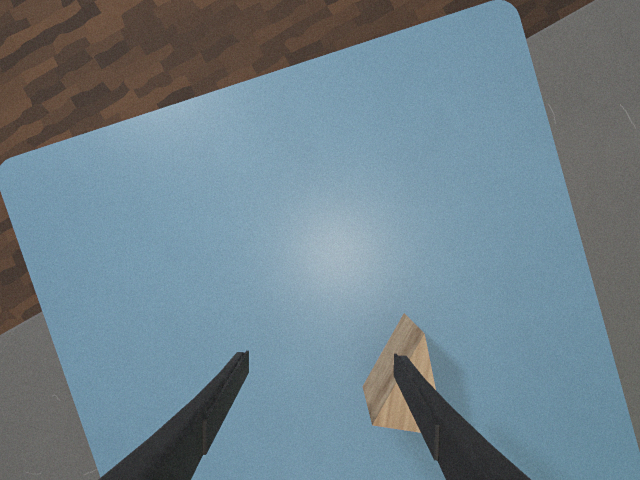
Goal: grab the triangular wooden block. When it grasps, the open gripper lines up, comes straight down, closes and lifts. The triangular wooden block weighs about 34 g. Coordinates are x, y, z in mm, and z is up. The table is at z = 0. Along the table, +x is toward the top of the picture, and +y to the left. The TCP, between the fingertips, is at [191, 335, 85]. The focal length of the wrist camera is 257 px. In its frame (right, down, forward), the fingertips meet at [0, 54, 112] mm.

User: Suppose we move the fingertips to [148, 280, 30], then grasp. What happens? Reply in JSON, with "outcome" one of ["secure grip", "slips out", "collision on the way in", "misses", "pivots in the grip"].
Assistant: {"outcome": "secure grip"}

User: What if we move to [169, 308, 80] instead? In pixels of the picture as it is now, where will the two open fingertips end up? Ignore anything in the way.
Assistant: [311, 401] and [449, 404]

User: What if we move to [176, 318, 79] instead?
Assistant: [289, 386] and [426, 389]
